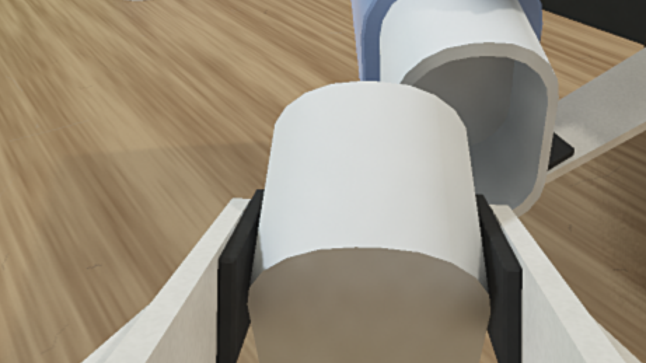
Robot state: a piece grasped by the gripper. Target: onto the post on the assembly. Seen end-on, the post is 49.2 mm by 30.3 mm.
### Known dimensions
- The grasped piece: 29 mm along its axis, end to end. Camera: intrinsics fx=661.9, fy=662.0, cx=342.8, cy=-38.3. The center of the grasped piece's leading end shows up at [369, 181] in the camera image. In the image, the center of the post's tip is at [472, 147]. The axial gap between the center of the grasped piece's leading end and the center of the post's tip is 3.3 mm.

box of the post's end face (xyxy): [391, 42, 558, 233]
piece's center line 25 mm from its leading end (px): [368, 318]
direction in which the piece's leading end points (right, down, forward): [0.04, -0.59, 0.81]
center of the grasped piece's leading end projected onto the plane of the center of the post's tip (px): [367, 167]

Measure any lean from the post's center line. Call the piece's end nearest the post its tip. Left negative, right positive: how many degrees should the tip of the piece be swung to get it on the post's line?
-6°

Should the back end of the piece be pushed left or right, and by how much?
Right, 6°

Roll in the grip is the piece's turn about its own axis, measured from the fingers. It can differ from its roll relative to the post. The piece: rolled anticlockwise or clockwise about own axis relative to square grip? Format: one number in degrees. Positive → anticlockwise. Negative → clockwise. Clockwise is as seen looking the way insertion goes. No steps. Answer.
0

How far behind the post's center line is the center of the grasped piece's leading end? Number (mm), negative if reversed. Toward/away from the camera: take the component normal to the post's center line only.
0.3

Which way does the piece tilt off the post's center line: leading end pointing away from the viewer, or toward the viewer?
toward

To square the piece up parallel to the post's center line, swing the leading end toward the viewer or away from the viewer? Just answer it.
away

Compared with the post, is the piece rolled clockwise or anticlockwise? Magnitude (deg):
clockwise, 2 degrees

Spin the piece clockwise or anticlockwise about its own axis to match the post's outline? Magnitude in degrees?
anticlockwise, 2 degrees
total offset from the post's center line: 20.0 mm
